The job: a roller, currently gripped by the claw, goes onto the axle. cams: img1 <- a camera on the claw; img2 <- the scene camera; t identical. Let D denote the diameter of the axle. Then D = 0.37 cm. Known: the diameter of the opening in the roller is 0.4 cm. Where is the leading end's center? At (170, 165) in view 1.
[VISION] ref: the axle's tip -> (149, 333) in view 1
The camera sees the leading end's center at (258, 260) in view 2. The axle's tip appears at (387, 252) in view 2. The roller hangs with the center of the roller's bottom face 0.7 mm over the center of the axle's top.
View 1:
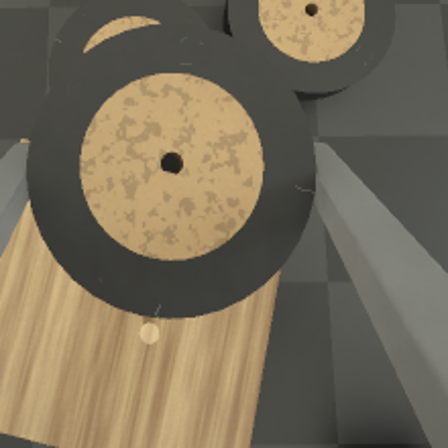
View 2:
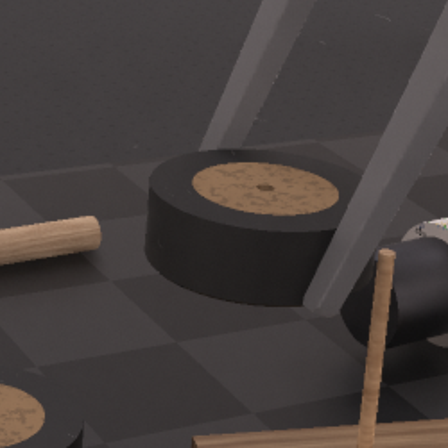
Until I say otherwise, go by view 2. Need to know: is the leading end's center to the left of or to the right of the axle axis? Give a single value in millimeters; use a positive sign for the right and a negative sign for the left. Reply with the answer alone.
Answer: -28.0

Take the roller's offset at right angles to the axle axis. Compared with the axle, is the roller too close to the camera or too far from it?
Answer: Too close

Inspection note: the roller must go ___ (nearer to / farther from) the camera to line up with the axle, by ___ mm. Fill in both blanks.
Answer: Farther from, 14.3 mm
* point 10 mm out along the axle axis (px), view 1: (147, 346)
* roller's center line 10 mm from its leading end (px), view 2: (262, 217)
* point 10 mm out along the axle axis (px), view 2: (391, 211)
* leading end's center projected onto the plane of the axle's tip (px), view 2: (258, 263)
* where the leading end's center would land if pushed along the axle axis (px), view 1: (170, 165)
